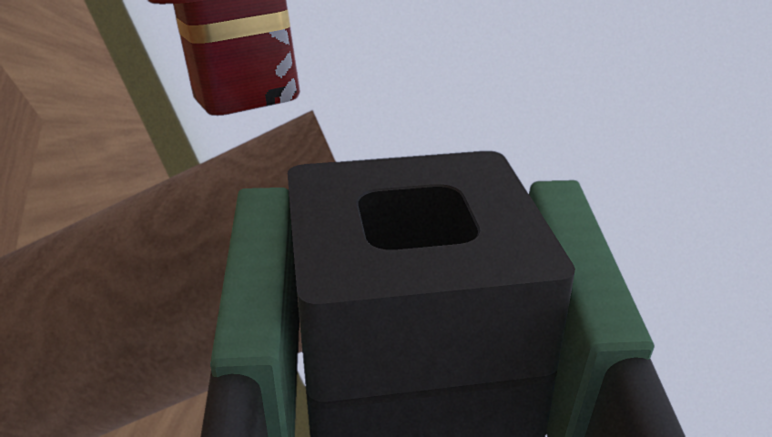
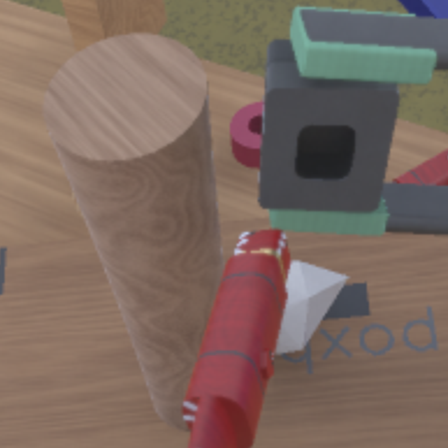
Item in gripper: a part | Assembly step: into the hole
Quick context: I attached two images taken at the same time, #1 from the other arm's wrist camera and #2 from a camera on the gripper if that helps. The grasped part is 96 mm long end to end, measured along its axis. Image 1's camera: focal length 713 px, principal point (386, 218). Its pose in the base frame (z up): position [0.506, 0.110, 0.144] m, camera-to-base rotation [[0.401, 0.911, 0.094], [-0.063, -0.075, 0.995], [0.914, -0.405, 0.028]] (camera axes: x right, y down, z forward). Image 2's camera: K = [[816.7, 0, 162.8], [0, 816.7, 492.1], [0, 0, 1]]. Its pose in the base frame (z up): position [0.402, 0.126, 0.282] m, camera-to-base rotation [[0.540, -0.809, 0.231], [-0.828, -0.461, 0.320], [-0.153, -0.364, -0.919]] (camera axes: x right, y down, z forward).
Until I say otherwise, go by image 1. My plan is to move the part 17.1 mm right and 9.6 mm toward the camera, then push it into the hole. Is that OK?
Not yet. Tilt the part's back end 5° right and 8° toward the camera, pivoting on its tip. Twist it 16° clockwise, as seen from its back end. Then make that move, and push it straight in.
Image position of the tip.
(246, 98)
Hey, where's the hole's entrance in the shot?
(416, 214)
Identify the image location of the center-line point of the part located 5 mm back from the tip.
(237, 51)
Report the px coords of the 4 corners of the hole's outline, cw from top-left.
(355, 191), (456, 183), (484, 240), (369, 251)
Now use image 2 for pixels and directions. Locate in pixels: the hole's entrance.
(325, 153)
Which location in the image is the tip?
(265, 249)
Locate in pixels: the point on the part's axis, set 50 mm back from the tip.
(218, 424)
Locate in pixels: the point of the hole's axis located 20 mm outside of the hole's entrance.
(328, 206)
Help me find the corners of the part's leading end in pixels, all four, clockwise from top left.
(239, 232), (283, 227), (291, 264), (249, 269)
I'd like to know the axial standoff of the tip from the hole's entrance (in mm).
9.5 mm
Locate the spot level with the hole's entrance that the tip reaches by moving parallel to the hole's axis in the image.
(266, 224)
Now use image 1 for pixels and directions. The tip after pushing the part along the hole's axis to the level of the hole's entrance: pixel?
(255, 176)
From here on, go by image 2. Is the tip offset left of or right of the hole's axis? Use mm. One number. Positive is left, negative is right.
+12.4
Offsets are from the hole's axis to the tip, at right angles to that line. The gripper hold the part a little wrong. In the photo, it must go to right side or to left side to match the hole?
Right side
